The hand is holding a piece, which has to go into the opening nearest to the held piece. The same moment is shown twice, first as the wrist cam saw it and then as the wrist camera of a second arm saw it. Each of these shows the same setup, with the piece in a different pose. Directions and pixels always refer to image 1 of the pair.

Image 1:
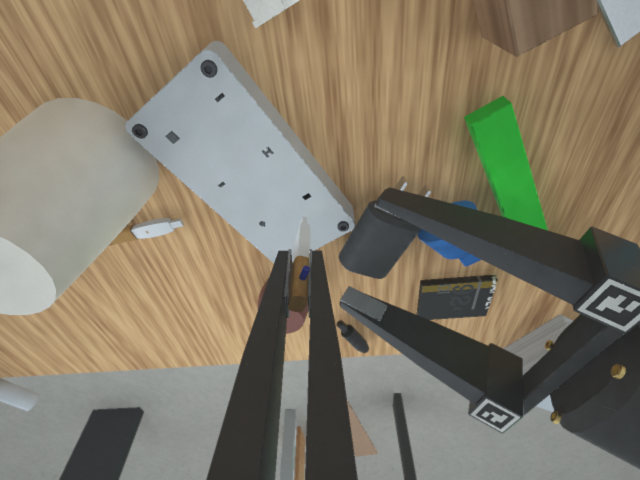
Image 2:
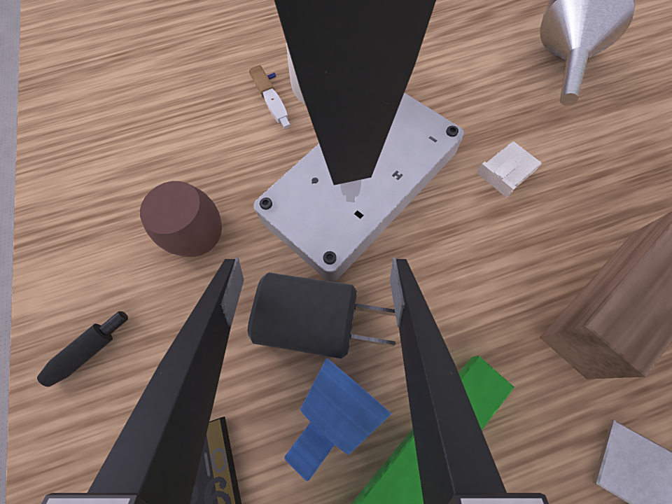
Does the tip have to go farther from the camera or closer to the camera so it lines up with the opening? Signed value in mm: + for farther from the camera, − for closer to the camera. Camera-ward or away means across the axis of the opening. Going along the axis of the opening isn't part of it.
-3.6
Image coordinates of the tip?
(303, 219)
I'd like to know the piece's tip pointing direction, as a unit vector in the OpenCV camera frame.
[0.01, -0.64, 0.77]
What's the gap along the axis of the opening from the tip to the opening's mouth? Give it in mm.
13.1 mm

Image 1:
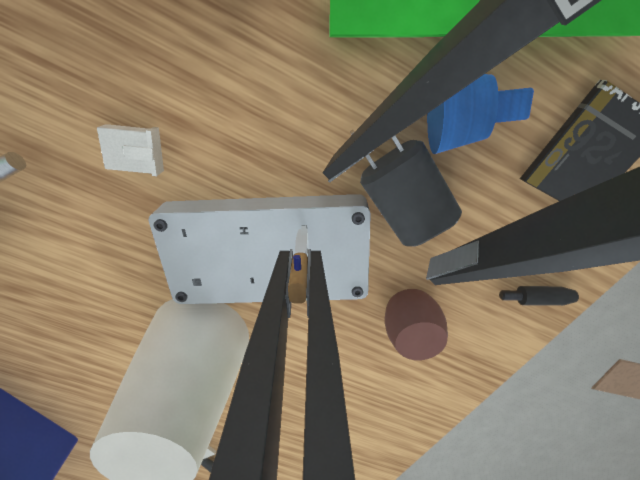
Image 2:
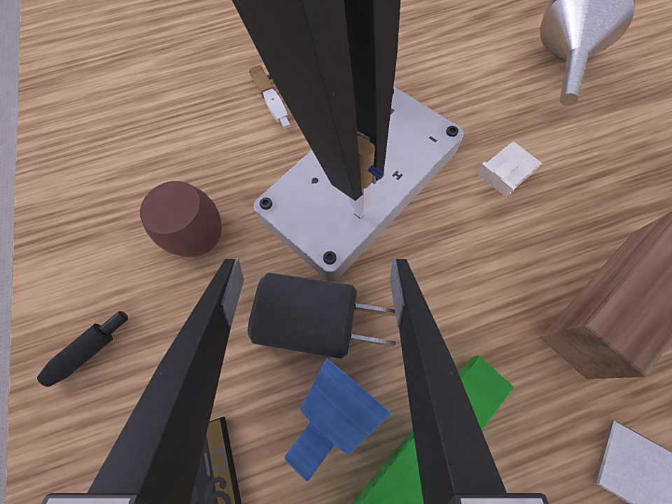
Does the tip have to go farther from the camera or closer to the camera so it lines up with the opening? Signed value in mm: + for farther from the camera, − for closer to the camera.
0.1
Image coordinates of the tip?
(304, 228)
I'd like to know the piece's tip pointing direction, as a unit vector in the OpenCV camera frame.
[0.01, -0.48, 0.88]
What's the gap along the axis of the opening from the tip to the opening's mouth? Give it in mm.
0.2 mm

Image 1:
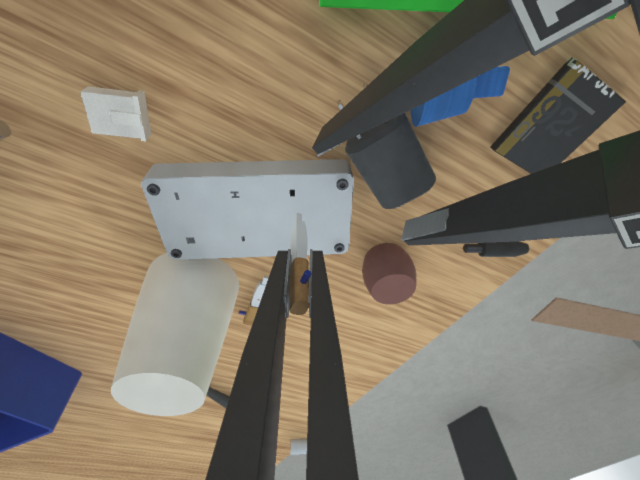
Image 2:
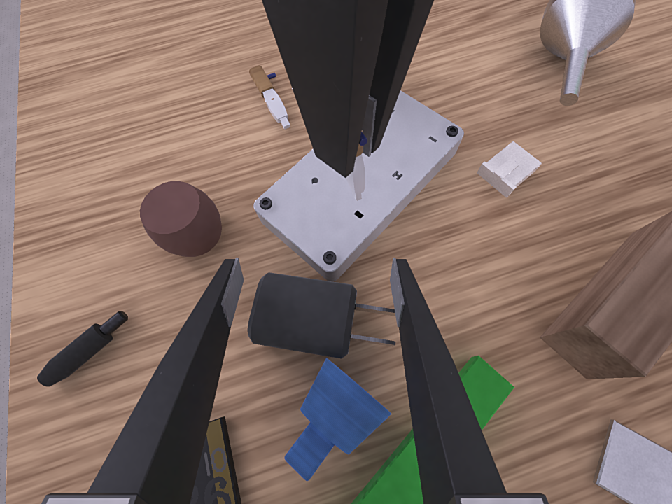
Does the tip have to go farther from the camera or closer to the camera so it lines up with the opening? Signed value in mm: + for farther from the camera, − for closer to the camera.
1.1
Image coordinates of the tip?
(298, 216)
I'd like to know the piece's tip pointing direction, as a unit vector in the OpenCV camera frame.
[-0.06, -0.71, 0.70]
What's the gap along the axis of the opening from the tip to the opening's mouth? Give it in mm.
20.4 mm

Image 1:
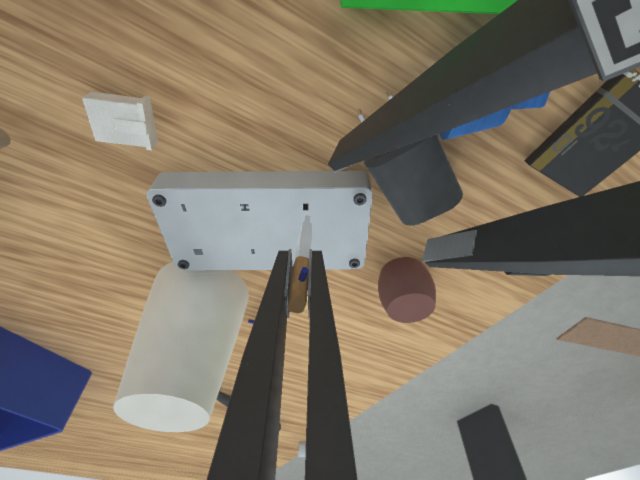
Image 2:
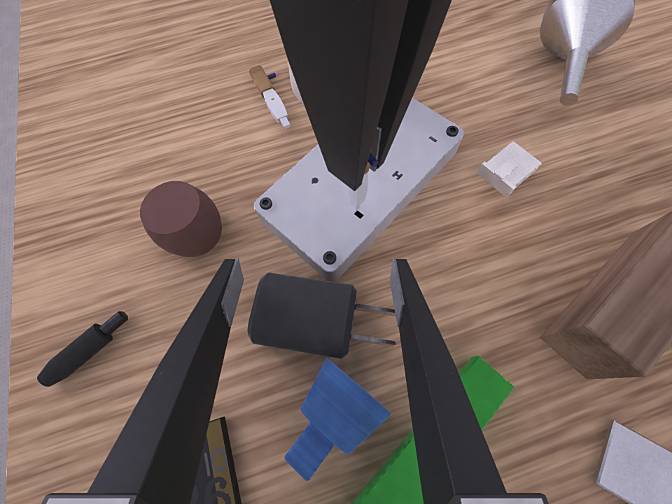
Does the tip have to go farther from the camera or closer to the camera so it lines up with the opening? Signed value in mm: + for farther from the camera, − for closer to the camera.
-1.6
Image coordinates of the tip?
(306, 218)
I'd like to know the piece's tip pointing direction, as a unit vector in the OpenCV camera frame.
[0.04, -0.66, 0.75]
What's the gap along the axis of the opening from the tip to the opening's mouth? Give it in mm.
6.4 mm

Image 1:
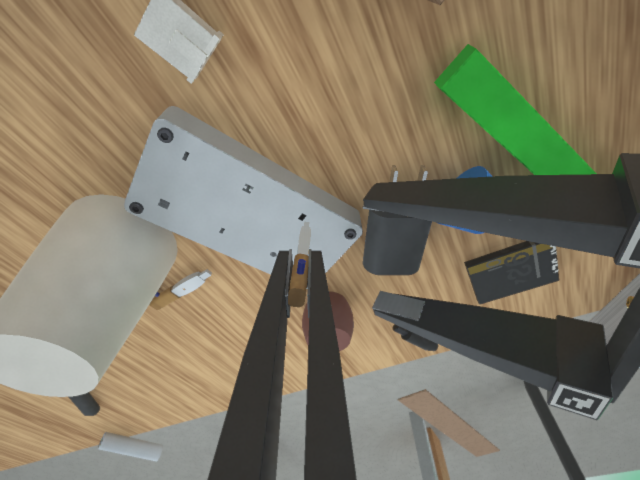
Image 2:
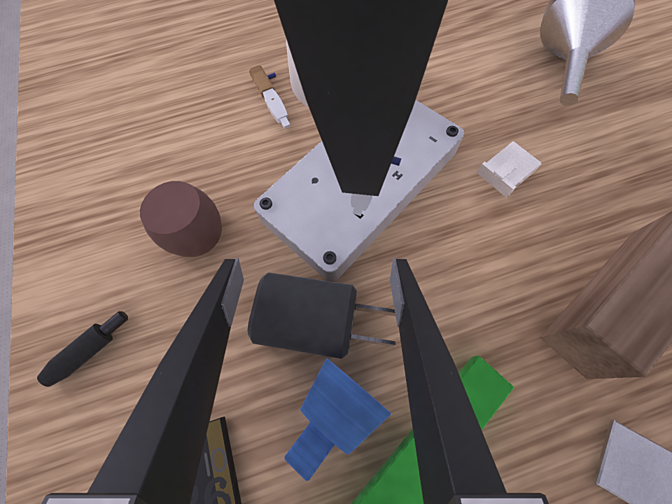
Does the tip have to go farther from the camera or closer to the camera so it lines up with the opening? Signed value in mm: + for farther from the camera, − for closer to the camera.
-0.4
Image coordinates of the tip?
(306, 225)
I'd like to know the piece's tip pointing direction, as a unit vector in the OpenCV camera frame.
[0.03, -0.54, 0.84]
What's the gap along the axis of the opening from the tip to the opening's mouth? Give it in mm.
5.4 mm
